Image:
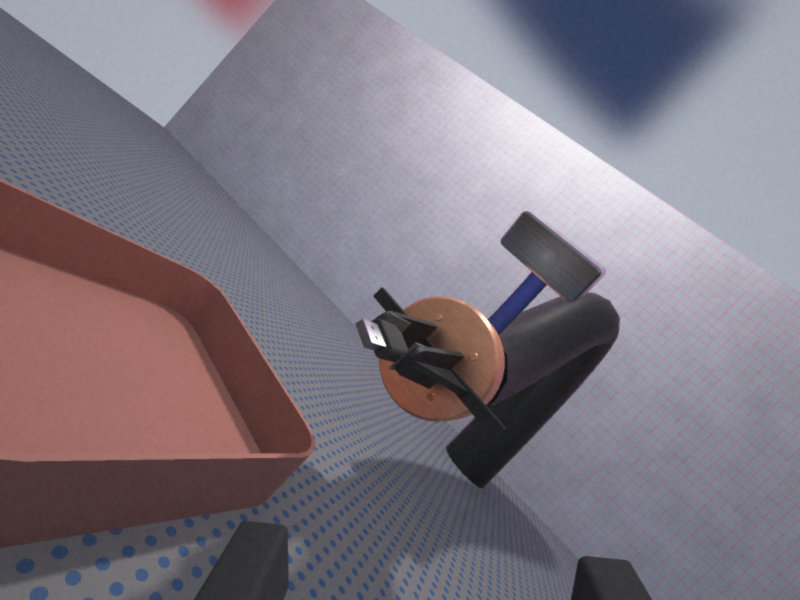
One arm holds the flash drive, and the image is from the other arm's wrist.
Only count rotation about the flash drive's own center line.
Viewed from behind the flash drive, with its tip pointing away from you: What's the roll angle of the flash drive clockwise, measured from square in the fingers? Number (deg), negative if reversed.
-15
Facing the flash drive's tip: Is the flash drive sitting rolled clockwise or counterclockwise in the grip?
Clockwise
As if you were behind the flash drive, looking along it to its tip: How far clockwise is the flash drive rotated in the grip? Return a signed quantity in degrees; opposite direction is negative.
-15
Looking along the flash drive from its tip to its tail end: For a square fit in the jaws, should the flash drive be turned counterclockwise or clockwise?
Counterclockwise
